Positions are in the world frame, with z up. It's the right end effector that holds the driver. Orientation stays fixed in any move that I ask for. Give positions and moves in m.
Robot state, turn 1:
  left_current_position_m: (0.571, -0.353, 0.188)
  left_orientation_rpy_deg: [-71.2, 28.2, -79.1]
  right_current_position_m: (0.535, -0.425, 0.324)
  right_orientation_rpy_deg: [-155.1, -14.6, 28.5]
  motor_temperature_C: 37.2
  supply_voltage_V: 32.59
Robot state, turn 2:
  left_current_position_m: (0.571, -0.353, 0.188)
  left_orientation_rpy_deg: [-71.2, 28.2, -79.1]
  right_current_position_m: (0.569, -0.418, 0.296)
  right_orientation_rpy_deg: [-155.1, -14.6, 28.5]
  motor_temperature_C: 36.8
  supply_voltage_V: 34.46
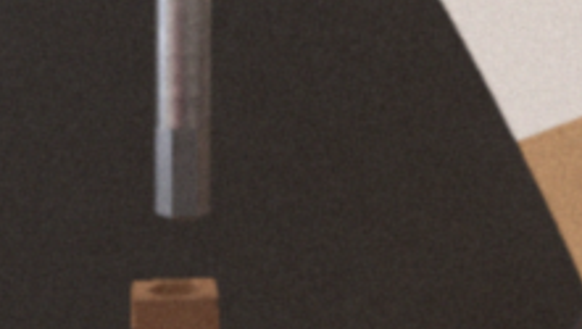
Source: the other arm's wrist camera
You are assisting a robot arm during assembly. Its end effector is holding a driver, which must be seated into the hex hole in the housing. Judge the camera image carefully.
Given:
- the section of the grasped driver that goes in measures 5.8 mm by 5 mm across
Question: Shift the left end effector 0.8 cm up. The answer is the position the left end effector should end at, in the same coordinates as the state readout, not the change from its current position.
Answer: (0.571, -0.353, 0.196)

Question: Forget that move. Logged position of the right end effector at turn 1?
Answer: (0.535, -0.425, 0.324)

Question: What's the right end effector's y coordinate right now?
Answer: -0.418

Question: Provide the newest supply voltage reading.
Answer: 34.46 V
